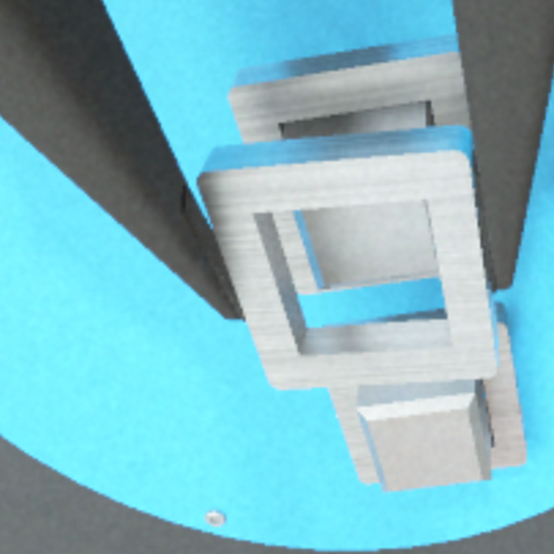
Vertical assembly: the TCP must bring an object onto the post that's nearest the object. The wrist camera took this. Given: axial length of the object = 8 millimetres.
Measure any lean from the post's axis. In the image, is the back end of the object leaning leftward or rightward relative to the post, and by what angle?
Leftward, 4°
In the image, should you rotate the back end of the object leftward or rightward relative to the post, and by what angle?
Rightward, 4°
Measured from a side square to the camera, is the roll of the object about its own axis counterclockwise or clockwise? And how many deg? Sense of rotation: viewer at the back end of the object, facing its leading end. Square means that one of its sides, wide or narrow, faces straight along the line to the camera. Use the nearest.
24° counterclockwise
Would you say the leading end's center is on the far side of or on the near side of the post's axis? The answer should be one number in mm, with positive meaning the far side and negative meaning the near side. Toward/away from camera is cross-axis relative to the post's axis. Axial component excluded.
0
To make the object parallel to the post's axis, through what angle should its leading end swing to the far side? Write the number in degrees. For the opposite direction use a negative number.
+2
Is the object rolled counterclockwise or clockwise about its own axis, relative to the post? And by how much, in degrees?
2° clockwise
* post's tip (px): [367, 224]
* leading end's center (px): [365, 255]
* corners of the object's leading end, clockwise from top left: [205, 146], [471, 122], [500, 348], [280, 361]
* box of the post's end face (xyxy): [290, 156, 438, 285]
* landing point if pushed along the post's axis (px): [368, 225]
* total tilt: 4°
